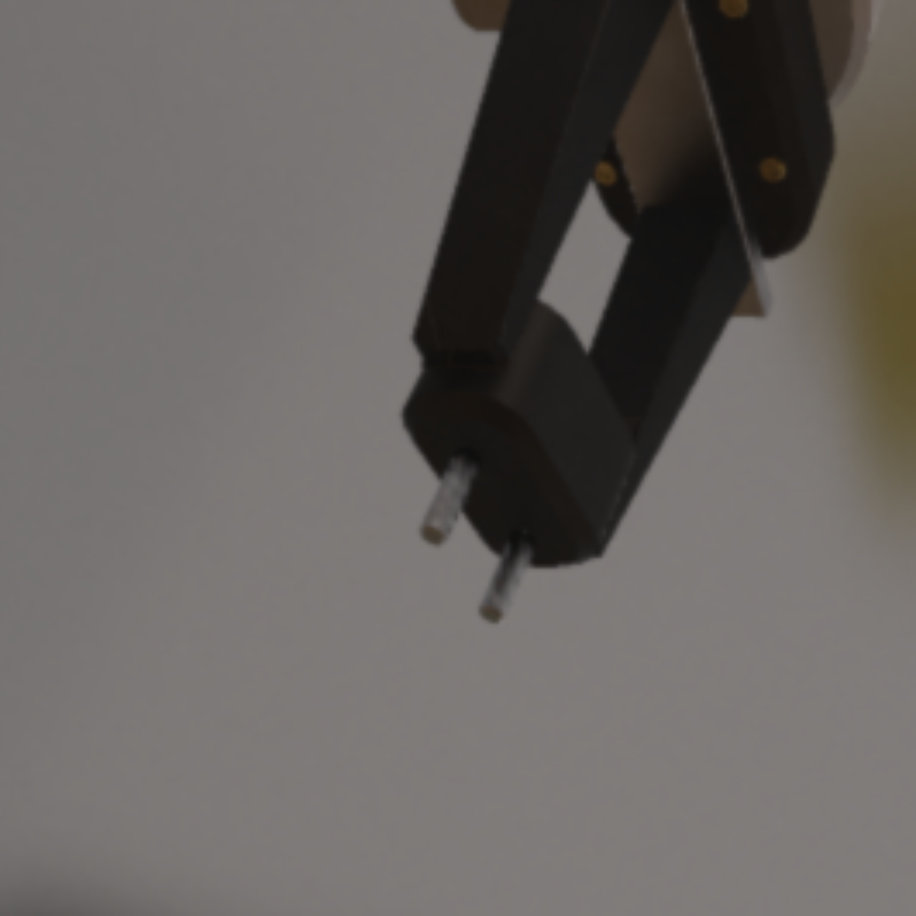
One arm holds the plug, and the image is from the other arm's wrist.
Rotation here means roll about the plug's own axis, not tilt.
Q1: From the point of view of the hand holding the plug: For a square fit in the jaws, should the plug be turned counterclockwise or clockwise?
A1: counterclockwise

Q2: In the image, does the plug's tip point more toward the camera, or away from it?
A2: toward

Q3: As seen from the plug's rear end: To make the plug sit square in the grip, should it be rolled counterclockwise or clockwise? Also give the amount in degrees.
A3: counterclockwise, 6°

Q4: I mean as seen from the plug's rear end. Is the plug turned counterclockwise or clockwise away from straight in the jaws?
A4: clockwise
